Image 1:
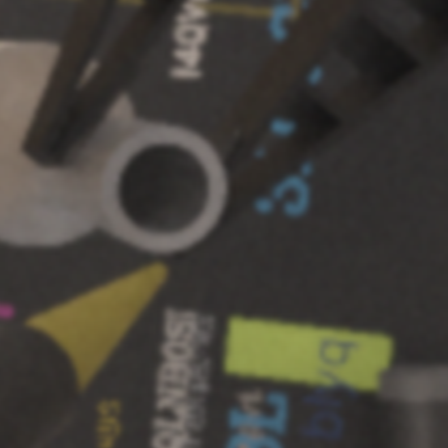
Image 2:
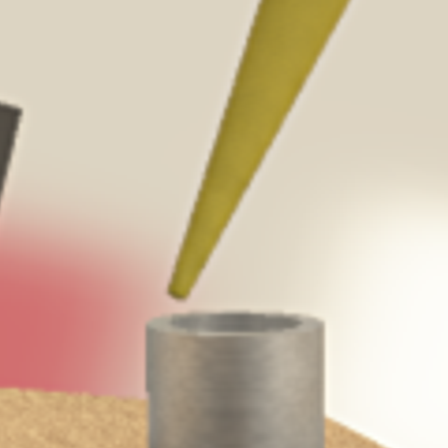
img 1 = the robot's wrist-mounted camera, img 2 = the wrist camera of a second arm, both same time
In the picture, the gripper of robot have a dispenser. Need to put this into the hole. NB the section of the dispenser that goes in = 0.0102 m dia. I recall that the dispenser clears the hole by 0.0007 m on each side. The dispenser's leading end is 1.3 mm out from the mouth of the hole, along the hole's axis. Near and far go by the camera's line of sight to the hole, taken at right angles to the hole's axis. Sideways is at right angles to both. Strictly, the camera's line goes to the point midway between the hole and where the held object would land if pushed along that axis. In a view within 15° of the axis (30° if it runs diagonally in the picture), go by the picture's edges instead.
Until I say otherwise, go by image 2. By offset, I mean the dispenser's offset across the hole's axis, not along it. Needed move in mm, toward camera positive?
8.6 mm

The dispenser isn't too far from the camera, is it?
Yes, it is.

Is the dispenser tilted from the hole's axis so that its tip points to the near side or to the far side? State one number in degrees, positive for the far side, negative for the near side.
-26

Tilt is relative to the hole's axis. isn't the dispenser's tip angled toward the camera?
yes

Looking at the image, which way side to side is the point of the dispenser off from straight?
Left

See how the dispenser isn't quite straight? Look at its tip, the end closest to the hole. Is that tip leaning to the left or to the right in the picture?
Left
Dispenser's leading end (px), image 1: [158, 271]
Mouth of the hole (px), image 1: [163, 189]
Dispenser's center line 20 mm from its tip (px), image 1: [103, 315]
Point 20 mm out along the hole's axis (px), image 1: [214, 206]
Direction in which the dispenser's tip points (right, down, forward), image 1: [0.47, -0.19, 0.86]
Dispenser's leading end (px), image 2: [176, 296]
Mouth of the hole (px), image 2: [235, 322]
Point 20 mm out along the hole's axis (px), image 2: [235, 89]
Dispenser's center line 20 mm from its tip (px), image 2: [253, 115]
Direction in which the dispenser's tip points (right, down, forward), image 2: [-0.35, 0.87, -0.35]
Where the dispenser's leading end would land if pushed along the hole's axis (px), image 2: [176, 309]
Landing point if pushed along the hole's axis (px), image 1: [156, 270]

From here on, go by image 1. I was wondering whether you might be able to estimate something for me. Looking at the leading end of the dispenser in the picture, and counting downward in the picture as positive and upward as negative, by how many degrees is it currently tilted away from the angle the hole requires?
-19°

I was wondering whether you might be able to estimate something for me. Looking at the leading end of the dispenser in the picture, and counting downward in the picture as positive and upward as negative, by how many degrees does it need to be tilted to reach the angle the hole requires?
+19°
